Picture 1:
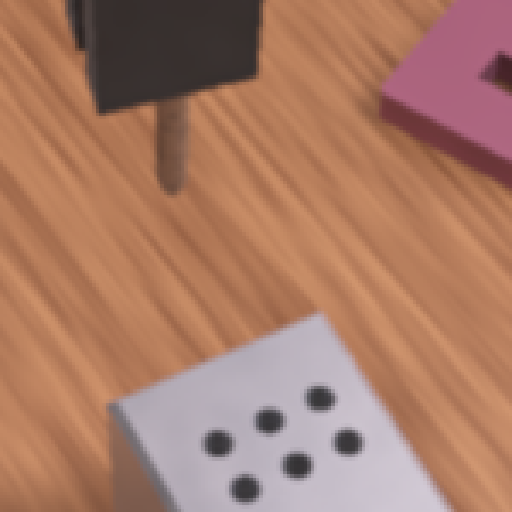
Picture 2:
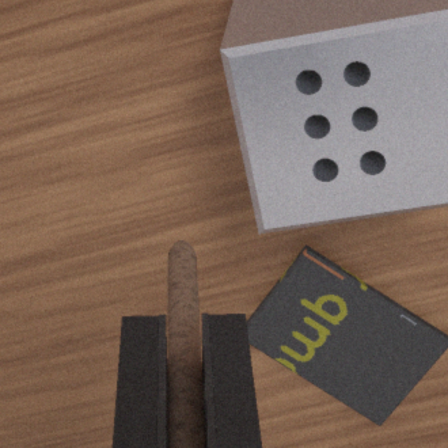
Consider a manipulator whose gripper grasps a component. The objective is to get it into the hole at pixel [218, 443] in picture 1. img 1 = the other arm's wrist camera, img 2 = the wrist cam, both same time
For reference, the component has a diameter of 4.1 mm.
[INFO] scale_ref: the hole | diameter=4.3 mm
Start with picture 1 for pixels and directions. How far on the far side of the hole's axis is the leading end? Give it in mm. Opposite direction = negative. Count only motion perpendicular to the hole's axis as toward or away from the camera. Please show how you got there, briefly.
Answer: Picture 1: leading end at [172, 186], hole at [218, 443]
Picture 2: leading end at [181, 248], hole at [325, 170]
Let g be the gap along the axis, d the offset away from picture 1's camera, and s the offset to the right in picture 1
s ≈ -6.0 mm
In picture 1 it looks 32.6 mm out along the axis: 0.5 g + 0.86 d + 0.02 s = 32.6
In picture 2 it looks 10.7 mm out along the axis: 0.38 g - 0.31 d - 0.87 s = 10.7
Solving: g = 30.8 mm, d = 20.1 mm
Answer: 20.1
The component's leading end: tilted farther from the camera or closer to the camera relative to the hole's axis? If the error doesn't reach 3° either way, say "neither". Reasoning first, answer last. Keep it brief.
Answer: Leading end at [172, 186]
10 mm back along its center line: [172, 145]
If it were straight, that would be at [171, 137]
The difference has a component of 7.6 px closer to the camera
At about 6.38 px/mm, that's 7.6 / 6.38 = 1.2 mm
Its back end leans asin(1.2 / 10) = 7° that way, so its leading end points farther from the camera
Answer: Farther
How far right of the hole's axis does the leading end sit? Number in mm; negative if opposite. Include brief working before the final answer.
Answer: Leading end at [172, 186], hole at [218, 443]
Gap along the axis ≈ 30.6 mm
Pushed straight in, it lands at [174, 320]
Its miss has a component of 43.4 px left
Scale that way ≈ 7.28 px/mm
Offset = 43.4 / 7.28 = 6.0 mm
Answer: -6.0
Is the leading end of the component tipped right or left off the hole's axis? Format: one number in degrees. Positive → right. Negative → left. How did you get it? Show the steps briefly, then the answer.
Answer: Leading end at [172, 186]
10 mm back along its center line: [172, 145]
If it were straight, that would be at [171, 137]
The difference has a component of 1.1 px right
At about 8.13 px/mm, that's 1.1 / 8.13 = 0.1 mm
Its back end leans asin(0.1 / 10) = 1° that way, so its leading end points left
Answer: -1
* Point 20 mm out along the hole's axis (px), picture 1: [219, 364]
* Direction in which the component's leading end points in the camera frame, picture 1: [-0.01, 0.43, 0.90]
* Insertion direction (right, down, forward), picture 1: [0.01, 0.54, 0.84]
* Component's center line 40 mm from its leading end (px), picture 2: [186, 418]
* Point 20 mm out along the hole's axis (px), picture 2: [327, 220]
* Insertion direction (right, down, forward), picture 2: [0.13, -0.30, 0.94]
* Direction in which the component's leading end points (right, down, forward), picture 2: [0.01, -0.32, 0.95]
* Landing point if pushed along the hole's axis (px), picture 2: [201, 168]
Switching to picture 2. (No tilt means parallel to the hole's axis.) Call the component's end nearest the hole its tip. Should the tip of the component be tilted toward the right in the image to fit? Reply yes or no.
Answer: yes
